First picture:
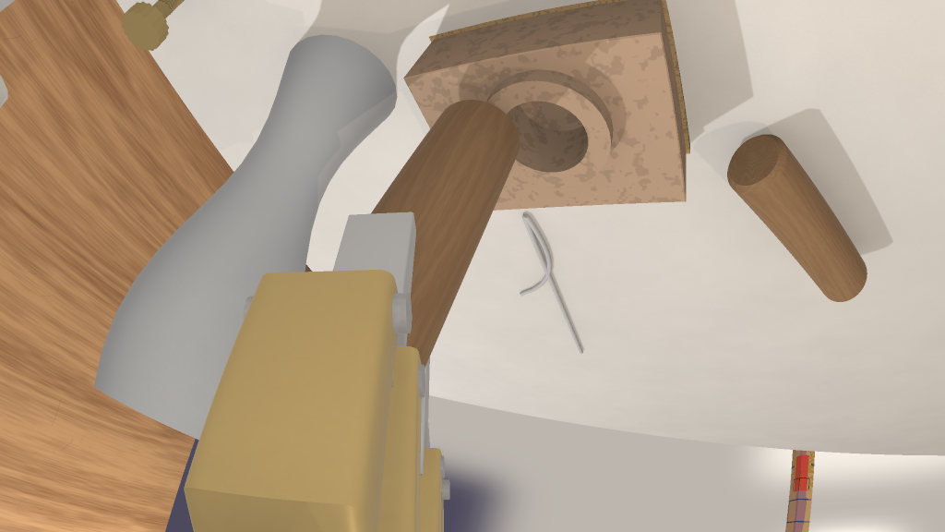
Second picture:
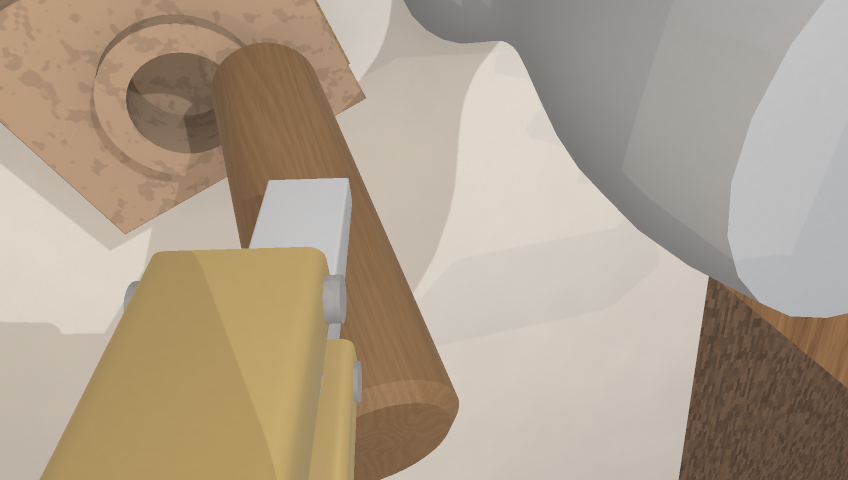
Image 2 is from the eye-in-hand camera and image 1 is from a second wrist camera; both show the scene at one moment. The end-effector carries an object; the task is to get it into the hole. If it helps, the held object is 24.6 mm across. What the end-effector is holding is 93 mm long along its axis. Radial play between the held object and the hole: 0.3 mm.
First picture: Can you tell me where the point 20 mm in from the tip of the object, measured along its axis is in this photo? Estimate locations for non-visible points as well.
[456, 174]
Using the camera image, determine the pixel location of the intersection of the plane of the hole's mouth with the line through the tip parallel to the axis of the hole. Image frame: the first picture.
[480, 131]
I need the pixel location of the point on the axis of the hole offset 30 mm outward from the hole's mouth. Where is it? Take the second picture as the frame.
[192, 172]
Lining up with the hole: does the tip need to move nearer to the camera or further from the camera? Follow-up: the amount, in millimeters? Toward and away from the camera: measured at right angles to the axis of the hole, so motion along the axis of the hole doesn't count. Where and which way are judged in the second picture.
2.6 mm further
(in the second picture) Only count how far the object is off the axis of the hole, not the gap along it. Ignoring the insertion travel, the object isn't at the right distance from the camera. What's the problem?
It's too close to the camera.
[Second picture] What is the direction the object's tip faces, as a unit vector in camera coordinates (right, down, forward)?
[-0.34, -0.68, 0.65]
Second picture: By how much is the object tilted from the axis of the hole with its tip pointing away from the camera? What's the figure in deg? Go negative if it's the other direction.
-6
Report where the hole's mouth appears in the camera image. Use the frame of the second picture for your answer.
[186, 105]
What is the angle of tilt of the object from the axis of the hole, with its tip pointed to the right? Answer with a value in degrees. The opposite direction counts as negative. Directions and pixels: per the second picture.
-1
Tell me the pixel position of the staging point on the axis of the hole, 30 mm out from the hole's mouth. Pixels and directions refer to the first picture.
[518, 214]
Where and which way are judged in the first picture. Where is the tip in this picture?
[479, 134]
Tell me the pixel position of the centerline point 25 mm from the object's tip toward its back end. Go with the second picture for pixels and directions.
[284, 149]
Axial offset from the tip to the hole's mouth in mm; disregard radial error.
1.3 mm
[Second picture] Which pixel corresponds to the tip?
[265, 88]
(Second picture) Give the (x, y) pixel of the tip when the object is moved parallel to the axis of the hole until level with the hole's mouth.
[264, 85]
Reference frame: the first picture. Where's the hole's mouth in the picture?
[543, 138]
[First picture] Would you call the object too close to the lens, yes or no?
No
